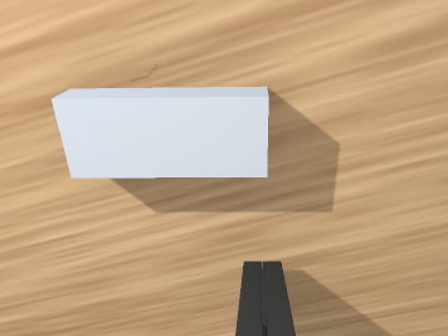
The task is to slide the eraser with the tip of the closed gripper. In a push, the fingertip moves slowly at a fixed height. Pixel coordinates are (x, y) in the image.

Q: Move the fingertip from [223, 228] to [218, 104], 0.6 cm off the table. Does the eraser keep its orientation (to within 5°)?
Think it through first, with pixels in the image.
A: In the image, it goes mostly up.
The center of mass is at [168, 132].
The push's line passes right of the center of mass.
Pushing up, right of the center of mass, turns it counterclockwise.
Answer: No
